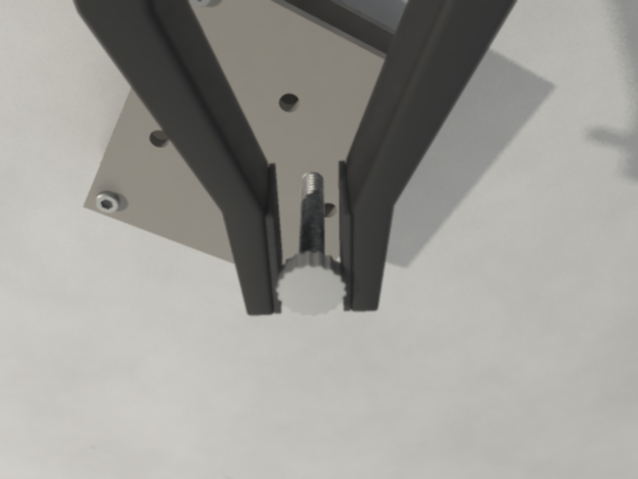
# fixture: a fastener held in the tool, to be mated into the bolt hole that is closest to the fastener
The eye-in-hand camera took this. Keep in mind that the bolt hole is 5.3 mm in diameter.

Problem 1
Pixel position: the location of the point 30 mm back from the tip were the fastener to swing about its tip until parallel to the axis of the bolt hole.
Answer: (316, 276)
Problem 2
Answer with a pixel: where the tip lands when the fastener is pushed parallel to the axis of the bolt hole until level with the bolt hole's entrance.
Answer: (309, 98)
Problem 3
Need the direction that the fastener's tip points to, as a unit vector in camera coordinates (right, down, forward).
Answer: [0.00, -0.63, 0.78]
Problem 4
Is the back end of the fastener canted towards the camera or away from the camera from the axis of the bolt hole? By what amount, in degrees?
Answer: 0°
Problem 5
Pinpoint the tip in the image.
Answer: (312, 180)
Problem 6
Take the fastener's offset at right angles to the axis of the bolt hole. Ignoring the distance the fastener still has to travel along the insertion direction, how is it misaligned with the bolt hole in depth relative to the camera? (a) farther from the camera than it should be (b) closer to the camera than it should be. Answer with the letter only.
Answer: b
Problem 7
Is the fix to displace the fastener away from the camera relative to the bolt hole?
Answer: Yes
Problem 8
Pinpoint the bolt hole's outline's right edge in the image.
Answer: (299, 102)
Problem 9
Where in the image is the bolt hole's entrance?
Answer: (289, 102)
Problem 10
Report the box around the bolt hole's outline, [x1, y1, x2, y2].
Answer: [278, 93, 299, 112]
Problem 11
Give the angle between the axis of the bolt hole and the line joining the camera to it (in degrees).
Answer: 28°
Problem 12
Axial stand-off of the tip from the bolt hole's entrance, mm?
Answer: 36 mm
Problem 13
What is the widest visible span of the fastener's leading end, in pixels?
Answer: 23 px
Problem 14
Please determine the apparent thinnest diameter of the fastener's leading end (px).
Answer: 19 px
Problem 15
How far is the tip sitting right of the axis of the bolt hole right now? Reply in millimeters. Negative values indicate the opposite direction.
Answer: 5
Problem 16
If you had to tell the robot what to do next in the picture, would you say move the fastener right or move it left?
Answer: I'd say move it left.
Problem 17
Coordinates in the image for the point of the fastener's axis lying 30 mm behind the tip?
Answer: (311, 276)
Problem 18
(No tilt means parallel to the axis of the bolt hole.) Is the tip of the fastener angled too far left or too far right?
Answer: Too far right
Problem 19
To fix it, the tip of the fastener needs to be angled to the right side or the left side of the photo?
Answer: It needs to be angled to the left side.
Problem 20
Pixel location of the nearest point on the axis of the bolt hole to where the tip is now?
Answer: (288, 185)
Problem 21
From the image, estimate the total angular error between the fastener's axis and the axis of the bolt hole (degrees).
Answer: 2°
